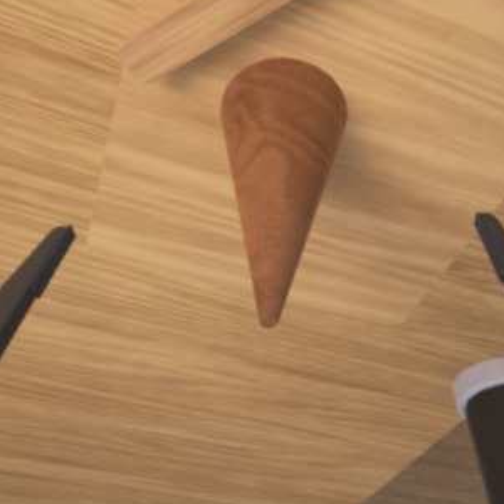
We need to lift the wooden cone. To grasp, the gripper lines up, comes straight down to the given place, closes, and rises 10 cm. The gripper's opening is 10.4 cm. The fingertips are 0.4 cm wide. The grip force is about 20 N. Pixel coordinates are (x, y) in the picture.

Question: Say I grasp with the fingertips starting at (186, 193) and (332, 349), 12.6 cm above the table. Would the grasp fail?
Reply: No.
